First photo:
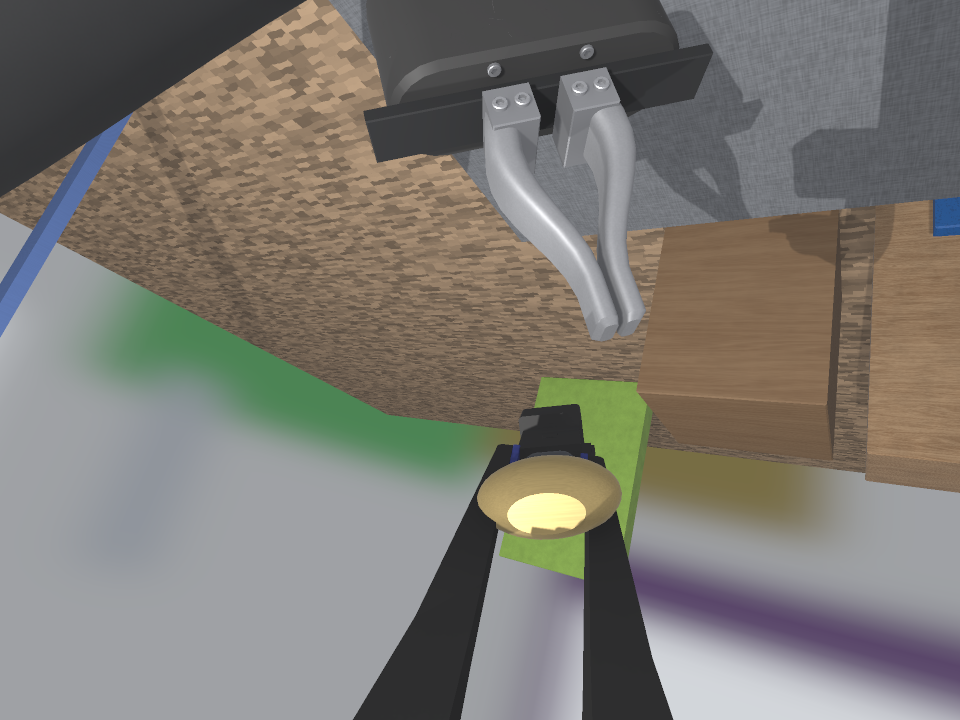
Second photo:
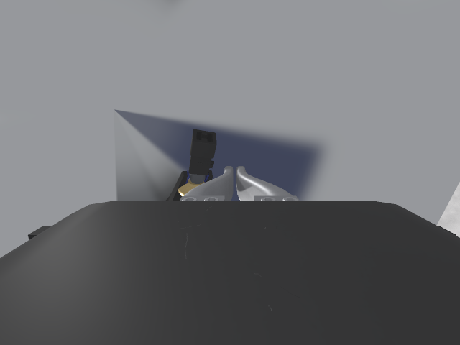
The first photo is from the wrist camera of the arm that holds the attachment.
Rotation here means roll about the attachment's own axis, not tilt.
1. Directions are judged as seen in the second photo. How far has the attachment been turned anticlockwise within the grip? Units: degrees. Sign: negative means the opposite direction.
-13
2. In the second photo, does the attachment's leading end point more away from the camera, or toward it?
Toward
